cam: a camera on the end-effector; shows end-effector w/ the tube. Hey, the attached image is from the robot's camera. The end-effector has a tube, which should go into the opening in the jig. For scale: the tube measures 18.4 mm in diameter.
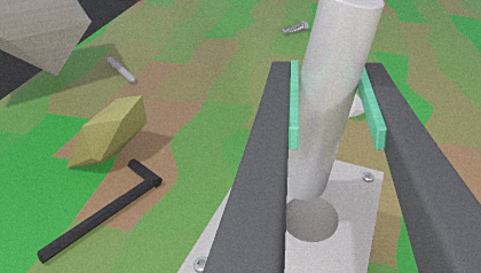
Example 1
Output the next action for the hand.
Swing the tube's upper end 9 degrees to the left, pivoting on its tip. Shift the tube 4.3 mm to the right and 7.5 mm toward the viewer. Then push it straight in.
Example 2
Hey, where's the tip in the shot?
(300, 178)
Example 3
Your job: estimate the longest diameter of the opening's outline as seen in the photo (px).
57 px
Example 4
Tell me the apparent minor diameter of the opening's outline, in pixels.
46 px
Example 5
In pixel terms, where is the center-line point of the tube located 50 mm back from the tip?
(335, 55)
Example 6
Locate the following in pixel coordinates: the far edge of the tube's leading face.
(302, 160)
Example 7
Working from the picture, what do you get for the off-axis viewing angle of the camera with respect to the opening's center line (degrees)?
43 degrees
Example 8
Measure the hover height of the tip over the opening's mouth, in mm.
9.2 mm
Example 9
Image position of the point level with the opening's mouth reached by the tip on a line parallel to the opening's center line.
(299, 198)
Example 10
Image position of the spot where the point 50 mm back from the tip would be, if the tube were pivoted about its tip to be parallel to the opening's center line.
(310, 50)
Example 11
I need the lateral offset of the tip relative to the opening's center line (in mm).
8.7 mm
